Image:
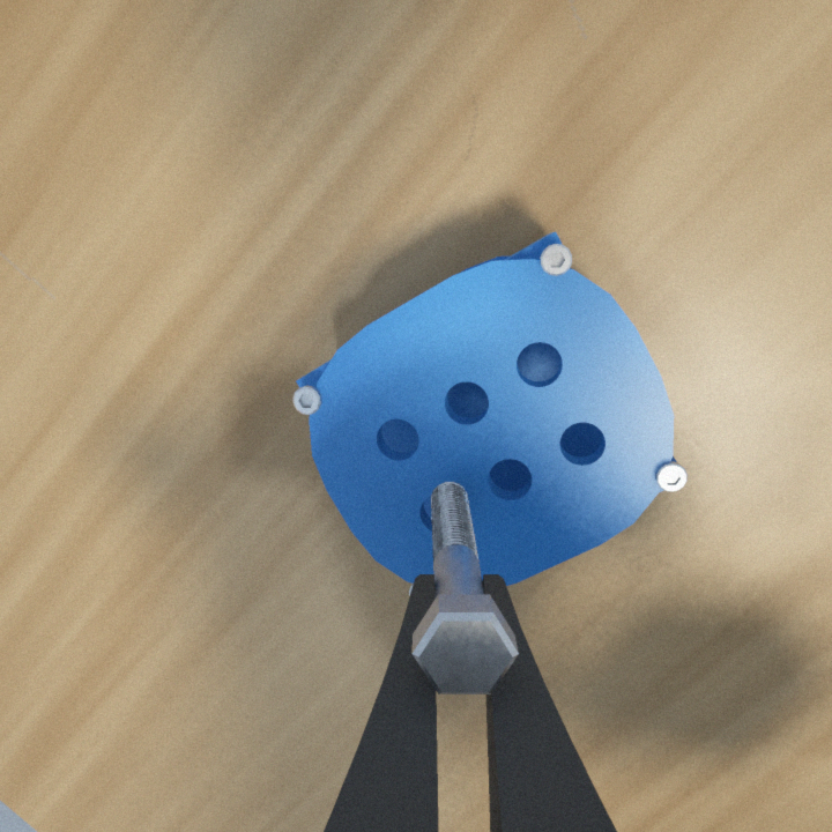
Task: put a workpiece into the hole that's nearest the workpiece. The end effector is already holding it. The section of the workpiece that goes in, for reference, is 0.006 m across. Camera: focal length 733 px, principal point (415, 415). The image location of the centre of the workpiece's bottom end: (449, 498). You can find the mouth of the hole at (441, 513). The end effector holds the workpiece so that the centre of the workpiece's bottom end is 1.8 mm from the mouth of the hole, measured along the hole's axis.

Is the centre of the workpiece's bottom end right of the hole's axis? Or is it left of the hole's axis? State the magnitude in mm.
Right, 1 mm
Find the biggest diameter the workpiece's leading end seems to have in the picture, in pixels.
37 px
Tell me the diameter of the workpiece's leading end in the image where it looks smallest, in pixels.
34 px
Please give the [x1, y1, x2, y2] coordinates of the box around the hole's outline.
[420, 493, 462, 533]
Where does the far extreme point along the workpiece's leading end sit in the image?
(444, 514)
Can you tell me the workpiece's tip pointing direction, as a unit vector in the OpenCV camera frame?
[0.01, -0.25, 0.97]
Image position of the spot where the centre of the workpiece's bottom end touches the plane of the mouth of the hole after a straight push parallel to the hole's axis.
(450, 494)
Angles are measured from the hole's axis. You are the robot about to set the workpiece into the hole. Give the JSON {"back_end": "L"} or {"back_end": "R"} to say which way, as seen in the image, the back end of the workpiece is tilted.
{"back_end": "R"}
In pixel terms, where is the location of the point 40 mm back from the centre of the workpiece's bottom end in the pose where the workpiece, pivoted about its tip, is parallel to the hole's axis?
(411, 627)
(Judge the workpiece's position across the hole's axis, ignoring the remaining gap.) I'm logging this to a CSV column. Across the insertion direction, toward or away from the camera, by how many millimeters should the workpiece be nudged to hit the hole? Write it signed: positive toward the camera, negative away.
-4
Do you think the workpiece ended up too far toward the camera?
Yes
